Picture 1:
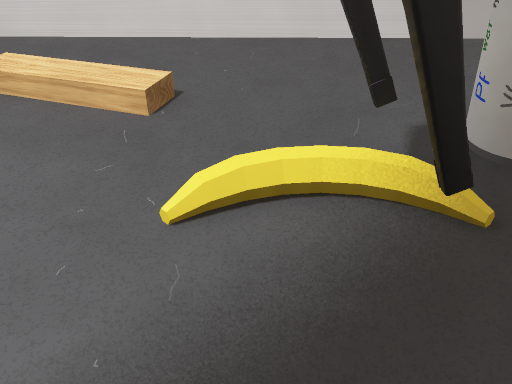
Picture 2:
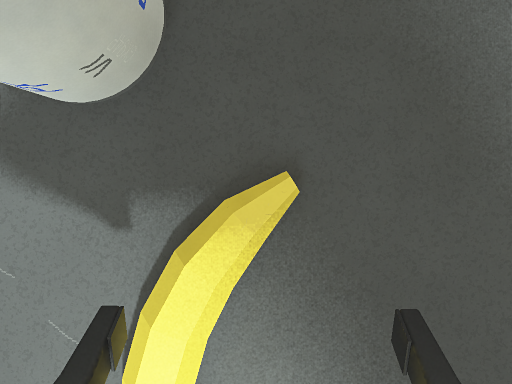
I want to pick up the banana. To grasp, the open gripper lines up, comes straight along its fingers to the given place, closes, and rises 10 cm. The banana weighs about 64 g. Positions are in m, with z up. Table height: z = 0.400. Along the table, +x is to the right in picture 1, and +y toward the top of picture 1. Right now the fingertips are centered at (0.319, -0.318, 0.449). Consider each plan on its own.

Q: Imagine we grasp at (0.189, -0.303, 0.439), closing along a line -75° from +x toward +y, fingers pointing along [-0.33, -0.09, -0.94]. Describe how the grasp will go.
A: The fingers miss it, and close on air.

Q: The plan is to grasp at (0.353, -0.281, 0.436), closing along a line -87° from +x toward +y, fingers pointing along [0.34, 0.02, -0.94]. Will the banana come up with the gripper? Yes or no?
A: No
